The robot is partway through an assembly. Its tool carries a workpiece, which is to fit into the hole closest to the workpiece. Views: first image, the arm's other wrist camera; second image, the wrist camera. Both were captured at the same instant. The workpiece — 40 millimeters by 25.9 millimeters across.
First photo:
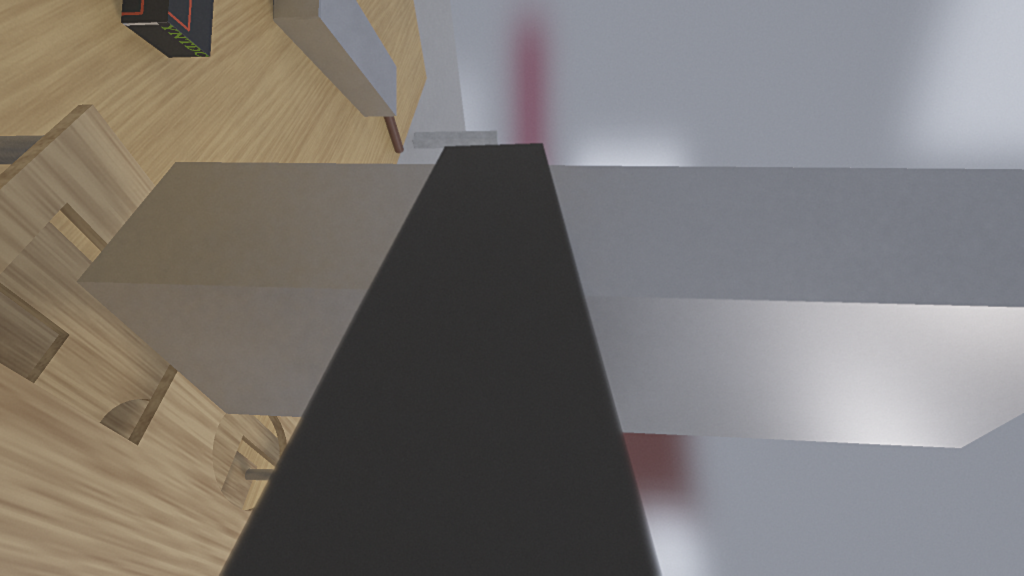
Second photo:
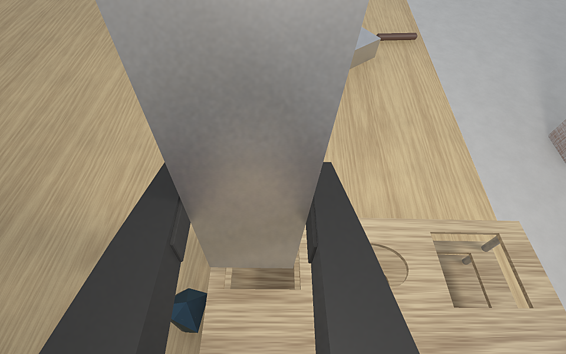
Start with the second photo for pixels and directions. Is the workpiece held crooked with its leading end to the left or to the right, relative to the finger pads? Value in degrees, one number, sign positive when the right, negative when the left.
-1

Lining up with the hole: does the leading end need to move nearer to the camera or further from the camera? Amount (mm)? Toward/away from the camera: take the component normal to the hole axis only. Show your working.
The second photo: leading end at (253, 243), hole at (263, 264)
The first photo: leading end at (198, 298), hole at (105, 333)
Let g be the gap along the axis, d the offset away from the second photo's camera, and s the offset to the right in the second photo
s ≈ -5.0 mm
In the second photo it looks 10.6 mm out along the axis: 0.34 g + 0.94 d + 0.04 s = 10.6
In the first photo it looks 12.5 mm out along the axis: 0.73 g + 0.34 d + 0.59 s = 12.5
Solving: g = 19.0 mm, d = 4.6 mm
Answer: Nearer, 4.6 mm

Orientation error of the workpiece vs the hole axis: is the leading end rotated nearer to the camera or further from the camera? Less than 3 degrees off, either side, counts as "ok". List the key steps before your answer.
If it were straight, the workpiece would be seen about 24° from end-on
It's seen about 22° from end-on
Its tail end leans 24 - 22 = 2° nearer to the camera, so its leading end points further from the camera
Answer: ok

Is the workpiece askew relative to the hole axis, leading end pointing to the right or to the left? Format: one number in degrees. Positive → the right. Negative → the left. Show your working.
Leading end at (253, 243)
50 mm back along its center line: (250, 191)
If it were straight, that would be at (250, 188)
The difference has a component of 0.4 px to the right
At about 2.69 px/mm, that's 0.4 / 2.69 = 0.1 mm
Its tail end leans asin(0.1 / 50) = 0° that way
Answer: 0
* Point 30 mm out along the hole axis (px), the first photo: (262, 334)
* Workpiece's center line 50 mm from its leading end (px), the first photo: (473, 306)
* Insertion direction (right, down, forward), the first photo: [-1.00, 0.00, 0.05]
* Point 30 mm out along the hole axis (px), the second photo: (263, 242)
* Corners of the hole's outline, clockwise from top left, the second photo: (228, 241), (298, 242), (300, 289), (223, 288)
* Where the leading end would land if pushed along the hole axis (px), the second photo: (253, 257)
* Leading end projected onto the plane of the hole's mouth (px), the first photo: (98, 298)

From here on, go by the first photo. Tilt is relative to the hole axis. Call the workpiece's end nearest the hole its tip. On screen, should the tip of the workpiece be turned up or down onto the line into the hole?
down

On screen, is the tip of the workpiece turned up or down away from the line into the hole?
up
